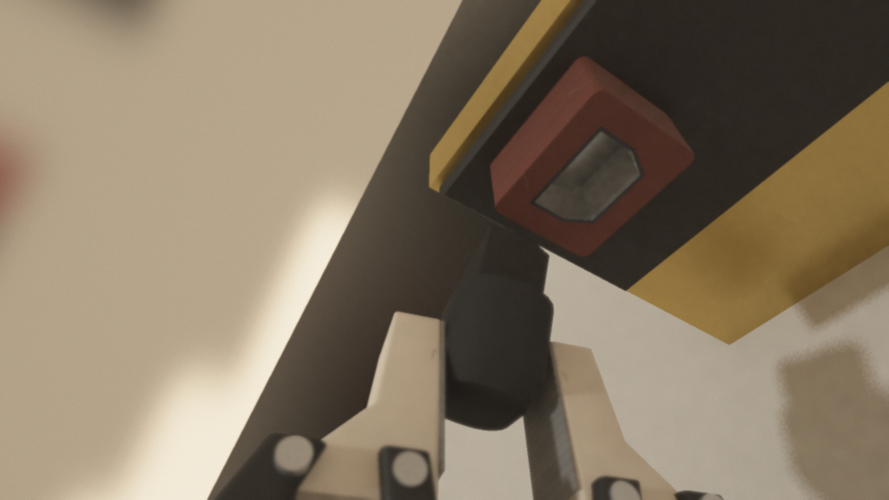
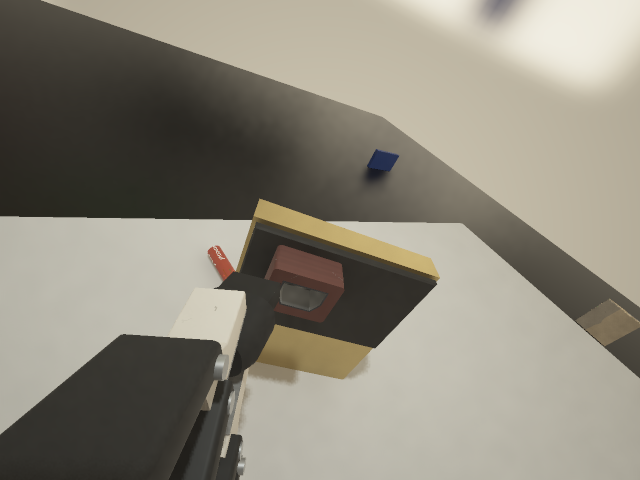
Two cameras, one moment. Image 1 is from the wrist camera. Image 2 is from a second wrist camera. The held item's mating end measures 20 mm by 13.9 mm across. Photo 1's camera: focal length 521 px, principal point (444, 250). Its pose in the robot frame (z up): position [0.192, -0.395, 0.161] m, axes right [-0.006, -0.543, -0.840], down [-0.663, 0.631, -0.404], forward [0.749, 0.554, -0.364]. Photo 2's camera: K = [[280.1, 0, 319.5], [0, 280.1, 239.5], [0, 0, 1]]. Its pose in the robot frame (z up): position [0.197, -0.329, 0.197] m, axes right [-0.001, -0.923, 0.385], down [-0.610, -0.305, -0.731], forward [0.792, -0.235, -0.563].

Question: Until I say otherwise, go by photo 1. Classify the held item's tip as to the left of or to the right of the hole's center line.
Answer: left

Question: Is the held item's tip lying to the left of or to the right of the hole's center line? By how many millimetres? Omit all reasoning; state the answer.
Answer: left, 21.1 mm

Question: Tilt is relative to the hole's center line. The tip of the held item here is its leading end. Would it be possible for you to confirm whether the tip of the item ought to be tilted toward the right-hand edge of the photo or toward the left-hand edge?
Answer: It ought to be tilted toward the left-hand edge.

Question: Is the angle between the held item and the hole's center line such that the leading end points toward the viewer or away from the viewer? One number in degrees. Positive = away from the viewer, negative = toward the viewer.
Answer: -6.1

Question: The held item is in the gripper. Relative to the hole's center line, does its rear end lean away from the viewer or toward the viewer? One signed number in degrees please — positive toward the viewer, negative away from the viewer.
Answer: -6.1

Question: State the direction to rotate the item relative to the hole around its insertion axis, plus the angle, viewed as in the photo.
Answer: clockwise, 16.7°

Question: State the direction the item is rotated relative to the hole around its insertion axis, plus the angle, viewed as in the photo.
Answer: counterclockwise, 16.7°

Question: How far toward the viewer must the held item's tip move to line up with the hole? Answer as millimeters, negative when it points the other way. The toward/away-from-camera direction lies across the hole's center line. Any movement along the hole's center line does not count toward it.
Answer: 7.5
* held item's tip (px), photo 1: (506, 260)
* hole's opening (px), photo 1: (591, 183)
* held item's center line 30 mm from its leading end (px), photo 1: (478, 389)
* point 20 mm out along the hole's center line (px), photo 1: (615, 245)
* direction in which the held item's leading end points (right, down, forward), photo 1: [0.24, -0.77, 0.59]
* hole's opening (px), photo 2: (300, 298)
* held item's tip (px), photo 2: (256, 290)
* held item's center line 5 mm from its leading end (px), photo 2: (251, 298)
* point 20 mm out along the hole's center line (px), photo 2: (297, 335)
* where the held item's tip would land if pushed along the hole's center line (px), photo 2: (260, 274)
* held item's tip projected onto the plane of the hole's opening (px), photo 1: (502, 233)

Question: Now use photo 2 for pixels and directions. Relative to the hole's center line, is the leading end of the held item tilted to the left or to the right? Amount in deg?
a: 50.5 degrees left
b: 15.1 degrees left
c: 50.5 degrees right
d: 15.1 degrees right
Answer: d

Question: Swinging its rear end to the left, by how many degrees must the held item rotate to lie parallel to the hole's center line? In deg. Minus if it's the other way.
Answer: -15.1

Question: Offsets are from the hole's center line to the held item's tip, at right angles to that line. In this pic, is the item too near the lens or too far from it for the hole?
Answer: Too near

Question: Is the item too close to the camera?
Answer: Yes.

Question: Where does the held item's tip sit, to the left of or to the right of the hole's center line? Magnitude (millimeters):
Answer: left, 19.1 mm

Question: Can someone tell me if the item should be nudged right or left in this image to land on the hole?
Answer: It should be nudged right.
